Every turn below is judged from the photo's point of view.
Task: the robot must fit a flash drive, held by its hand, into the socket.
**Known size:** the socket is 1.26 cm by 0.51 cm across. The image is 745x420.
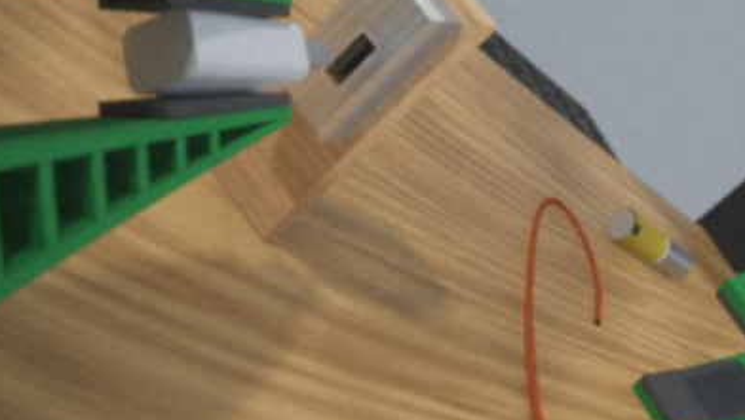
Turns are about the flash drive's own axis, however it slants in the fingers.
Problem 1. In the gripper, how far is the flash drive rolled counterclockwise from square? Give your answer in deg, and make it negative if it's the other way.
+15

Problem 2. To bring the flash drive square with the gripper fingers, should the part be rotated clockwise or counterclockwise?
clockwise
